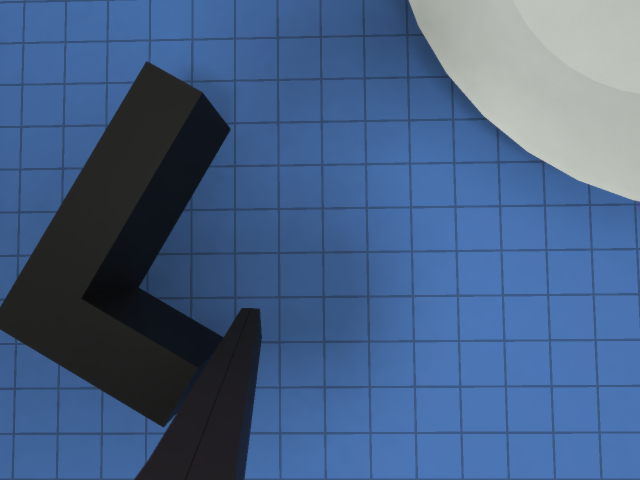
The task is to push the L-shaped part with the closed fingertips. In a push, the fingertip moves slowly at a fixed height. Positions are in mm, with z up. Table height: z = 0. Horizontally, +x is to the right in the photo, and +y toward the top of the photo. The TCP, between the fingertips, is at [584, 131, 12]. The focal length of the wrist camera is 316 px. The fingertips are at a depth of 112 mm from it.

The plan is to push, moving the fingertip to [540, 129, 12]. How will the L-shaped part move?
It slides, and turns clockwise by about 30° (seen from above).

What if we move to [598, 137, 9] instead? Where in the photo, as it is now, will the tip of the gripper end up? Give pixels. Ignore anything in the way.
[292, 304]
